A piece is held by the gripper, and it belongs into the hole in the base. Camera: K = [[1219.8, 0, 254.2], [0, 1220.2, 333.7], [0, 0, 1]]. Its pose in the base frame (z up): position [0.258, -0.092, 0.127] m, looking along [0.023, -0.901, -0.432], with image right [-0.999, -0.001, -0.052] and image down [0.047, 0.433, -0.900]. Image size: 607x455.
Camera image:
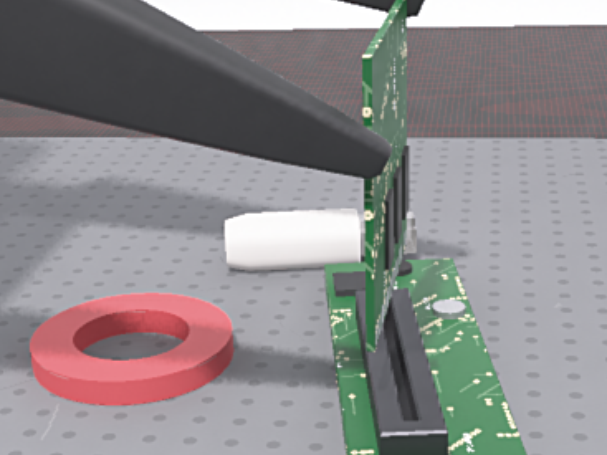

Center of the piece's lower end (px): [388, 292]
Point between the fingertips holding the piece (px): [406, 75]
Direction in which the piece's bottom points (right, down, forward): [0.05, 0.90, 0.43]
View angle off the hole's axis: 63 deg
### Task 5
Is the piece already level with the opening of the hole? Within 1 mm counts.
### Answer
No
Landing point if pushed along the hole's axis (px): [388, 343]
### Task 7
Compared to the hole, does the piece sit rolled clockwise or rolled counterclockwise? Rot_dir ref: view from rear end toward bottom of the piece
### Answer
Clockwise
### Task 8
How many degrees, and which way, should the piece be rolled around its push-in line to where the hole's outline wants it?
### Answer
12° counterclockwise.
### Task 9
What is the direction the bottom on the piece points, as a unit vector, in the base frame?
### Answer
[0.00, 0.00, -1.00]
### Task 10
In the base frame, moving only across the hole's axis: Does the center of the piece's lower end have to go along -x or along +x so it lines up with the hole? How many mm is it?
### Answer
1.2 mm -x
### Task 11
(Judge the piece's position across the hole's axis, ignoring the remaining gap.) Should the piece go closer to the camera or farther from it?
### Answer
Closer
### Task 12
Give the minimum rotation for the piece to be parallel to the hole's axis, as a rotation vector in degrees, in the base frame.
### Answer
[0, 0, 0]
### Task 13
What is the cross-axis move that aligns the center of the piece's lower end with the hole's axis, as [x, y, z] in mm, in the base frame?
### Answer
[-1.2, 4.1, 0.0]
